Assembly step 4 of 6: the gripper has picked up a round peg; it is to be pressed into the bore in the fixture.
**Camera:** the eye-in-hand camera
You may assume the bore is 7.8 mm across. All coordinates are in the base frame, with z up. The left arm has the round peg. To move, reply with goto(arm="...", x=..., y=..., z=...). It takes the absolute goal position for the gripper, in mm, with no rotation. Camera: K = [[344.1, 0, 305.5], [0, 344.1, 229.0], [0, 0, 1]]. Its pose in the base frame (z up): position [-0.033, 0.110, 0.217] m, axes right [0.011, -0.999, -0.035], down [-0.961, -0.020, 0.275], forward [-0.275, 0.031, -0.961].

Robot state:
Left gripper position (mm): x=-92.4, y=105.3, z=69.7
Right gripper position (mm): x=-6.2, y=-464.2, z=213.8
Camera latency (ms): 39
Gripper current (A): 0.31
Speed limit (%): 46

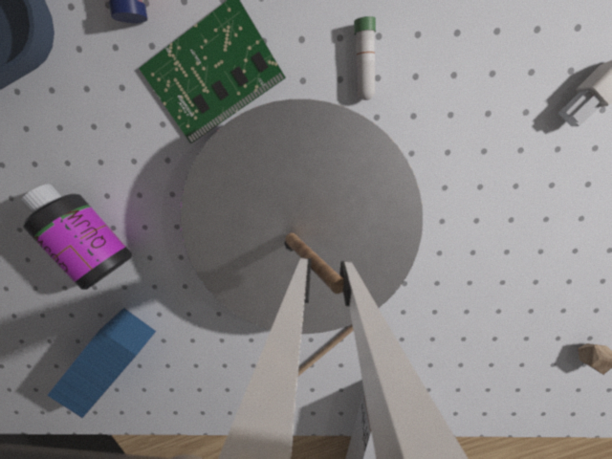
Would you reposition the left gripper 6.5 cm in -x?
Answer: goto(arm="left", x=-157.4, y=105.3, z=69.7)

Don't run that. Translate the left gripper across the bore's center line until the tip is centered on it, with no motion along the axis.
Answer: goto(arm="left", x=-97.1, y=105.7, z=69.7)
